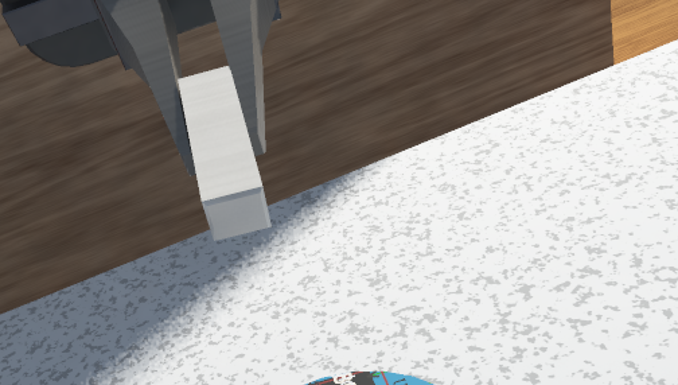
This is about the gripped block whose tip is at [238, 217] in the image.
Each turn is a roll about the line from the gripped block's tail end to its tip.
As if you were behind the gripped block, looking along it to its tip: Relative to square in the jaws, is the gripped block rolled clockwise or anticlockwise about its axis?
Anticlockwise
